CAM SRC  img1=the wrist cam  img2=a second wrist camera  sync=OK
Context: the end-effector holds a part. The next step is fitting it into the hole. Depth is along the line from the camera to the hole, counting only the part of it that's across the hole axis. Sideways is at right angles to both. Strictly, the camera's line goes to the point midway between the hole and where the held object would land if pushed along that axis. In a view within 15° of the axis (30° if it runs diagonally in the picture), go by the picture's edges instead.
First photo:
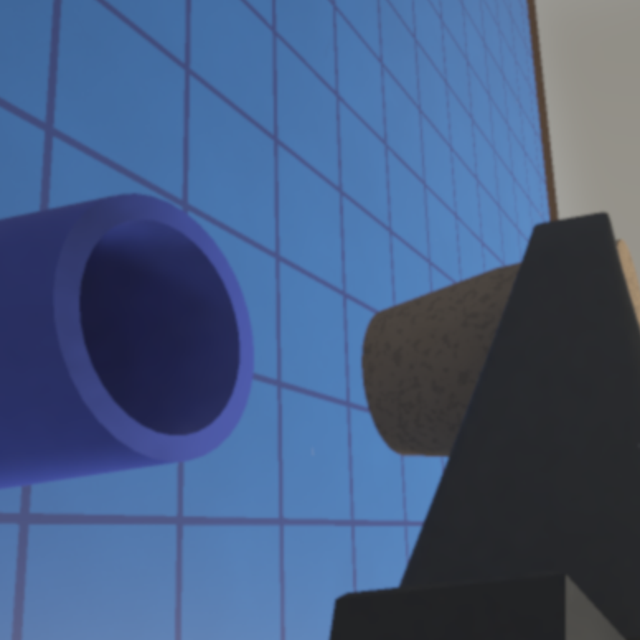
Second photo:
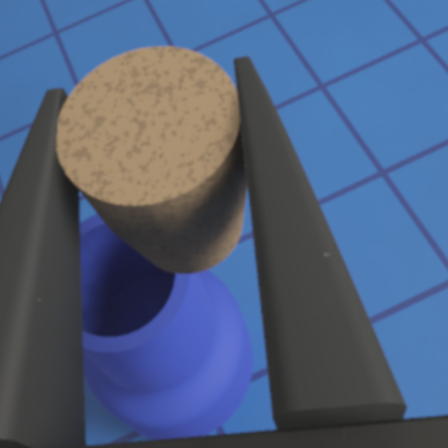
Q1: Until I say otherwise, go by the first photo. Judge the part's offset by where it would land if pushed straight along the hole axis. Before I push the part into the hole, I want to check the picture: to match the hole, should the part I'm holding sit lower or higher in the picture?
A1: higher
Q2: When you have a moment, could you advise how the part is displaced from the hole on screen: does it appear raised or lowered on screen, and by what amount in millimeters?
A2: Lowered, 13.4 mm
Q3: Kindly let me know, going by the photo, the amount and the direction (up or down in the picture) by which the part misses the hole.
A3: Down, 13.4 mm
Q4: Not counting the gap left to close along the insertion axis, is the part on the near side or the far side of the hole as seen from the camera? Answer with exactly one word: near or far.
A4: far
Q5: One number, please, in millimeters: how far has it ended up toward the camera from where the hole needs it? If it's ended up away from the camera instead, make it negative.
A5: -17.9 mm
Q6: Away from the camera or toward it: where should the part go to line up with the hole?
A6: Toward it
